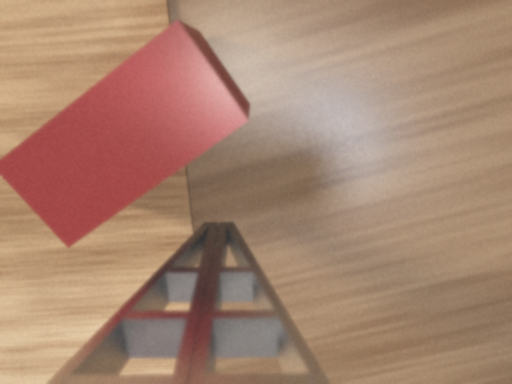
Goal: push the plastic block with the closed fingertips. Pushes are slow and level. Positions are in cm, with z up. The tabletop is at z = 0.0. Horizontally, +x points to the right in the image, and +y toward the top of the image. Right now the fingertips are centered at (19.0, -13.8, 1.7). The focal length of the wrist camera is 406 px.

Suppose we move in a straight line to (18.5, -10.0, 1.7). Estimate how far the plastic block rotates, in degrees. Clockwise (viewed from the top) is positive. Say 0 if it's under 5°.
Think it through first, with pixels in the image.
The push goes from (219, 231) to (193, 81).
In the image, it goes mostly up.
The center of mass is at (139, 130).
The push's line passes right of the center of mass.
Pushing up, right of the center of mass, turns it counterclockwise.
Answer: -37
